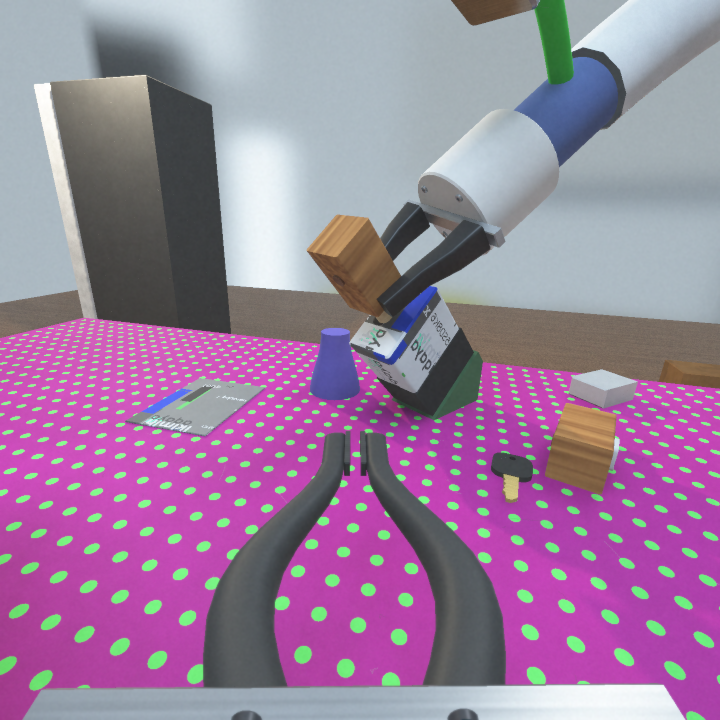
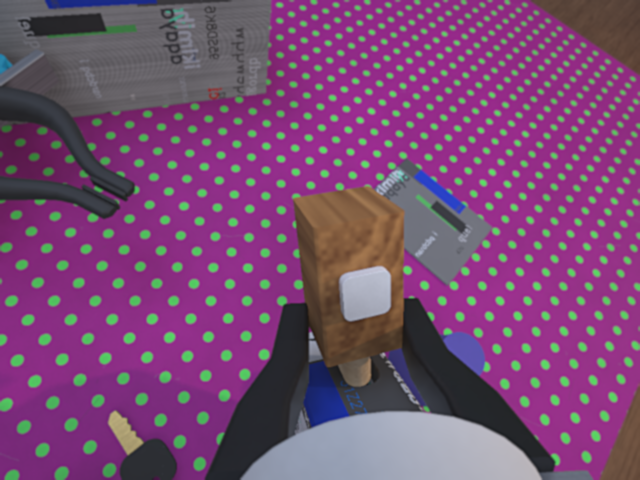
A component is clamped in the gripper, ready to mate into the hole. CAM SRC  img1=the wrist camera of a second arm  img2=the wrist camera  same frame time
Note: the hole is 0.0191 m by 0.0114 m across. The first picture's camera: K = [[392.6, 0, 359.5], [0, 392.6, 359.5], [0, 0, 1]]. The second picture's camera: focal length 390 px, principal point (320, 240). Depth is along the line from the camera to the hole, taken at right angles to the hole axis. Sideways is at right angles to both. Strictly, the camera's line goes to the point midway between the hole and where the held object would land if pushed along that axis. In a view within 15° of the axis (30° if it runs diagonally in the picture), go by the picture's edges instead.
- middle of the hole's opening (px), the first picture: (384, 314)
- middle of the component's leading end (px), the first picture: (388, 313)
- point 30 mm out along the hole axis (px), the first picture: (363, 284)
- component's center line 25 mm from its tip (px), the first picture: (372, 288)
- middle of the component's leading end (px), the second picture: (353, 370)
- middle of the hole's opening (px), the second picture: (360, 366)
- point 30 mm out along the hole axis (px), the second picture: (360, 304)
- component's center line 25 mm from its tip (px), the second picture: (350, 319)
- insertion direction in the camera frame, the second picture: [0.04, 0.91, 0.41]
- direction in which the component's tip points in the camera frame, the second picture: [0.08, 0.91, 0.41]
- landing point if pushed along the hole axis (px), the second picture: (353, 371)
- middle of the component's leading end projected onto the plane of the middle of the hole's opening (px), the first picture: (388, 313)
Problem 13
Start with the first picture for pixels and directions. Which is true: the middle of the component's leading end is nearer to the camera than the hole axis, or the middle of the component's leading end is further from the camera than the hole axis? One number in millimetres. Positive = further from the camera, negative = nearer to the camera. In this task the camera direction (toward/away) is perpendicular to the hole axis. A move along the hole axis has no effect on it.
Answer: -2
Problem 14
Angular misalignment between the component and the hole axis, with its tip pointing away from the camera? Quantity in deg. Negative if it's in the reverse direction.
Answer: 2
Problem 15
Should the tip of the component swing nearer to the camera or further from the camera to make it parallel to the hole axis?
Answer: nearer
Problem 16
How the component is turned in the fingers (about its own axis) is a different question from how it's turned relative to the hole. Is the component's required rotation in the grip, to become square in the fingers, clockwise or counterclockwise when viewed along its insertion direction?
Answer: Clockwise
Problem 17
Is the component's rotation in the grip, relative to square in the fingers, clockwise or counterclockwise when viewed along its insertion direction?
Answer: Counterclockwise
